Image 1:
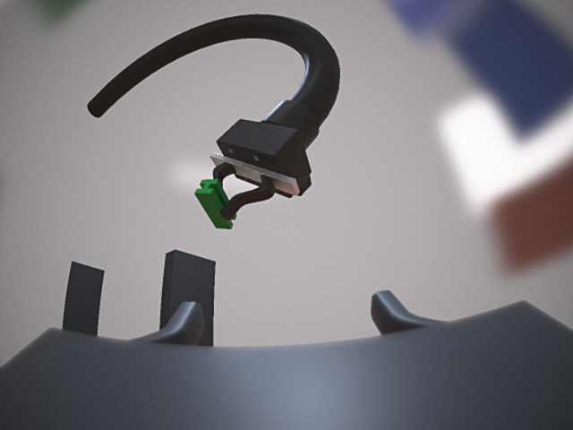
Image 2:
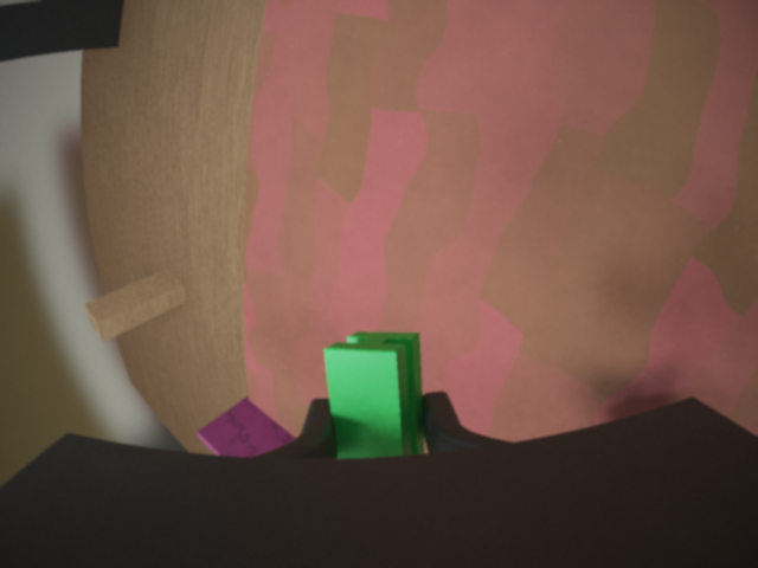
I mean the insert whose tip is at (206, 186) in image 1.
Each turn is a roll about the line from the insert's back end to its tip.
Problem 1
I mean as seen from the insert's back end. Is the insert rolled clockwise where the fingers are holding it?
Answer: yes
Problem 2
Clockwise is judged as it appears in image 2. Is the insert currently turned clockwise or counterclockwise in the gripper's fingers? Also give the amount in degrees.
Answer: 24.0° clockwise
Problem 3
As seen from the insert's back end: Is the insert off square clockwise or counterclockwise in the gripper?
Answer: clockwise
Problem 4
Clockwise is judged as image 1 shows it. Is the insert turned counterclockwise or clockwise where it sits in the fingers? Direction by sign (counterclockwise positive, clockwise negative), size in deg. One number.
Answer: 24.0
